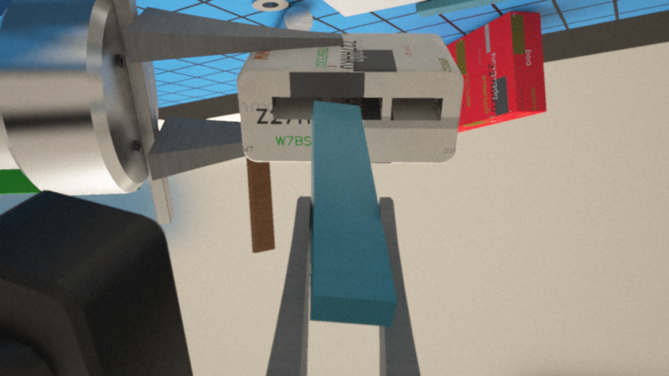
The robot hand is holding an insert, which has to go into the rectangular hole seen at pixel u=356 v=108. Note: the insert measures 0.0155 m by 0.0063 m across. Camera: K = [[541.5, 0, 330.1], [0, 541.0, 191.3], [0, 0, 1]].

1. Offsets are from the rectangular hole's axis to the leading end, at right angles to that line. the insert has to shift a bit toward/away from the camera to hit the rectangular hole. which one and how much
away, 1.9 mm
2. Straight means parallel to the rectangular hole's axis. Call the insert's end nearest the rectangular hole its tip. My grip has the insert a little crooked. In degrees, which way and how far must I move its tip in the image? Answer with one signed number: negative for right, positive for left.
-3°
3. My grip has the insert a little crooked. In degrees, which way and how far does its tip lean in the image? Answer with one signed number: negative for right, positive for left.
3°
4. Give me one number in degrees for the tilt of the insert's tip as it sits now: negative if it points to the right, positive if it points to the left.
+3°
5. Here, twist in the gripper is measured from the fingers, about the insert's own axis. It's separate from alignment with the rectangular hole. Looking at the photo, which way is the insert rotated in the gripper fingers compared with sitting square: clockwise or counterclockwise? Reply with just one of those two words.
clockwise
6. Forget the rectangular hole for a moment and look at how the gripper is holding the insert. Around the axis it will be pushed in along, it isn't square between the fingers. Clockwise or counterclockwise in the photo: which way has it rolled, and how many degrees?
clockwise, 8 degrees
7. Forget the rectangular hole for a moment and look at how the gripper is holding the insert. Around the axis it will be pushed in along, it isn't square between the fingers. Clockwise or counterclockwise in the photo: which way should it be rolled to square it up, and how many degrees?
counterclockwise, 8 degrees
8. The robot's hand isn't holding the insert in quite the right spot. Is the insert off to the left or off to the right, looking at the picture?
It's off to the left.
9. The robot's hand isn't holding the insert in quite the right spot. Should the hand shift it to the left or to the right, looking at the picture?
It should shift it to the right.
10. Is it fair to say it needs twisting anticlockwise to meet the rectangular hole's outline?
Yes
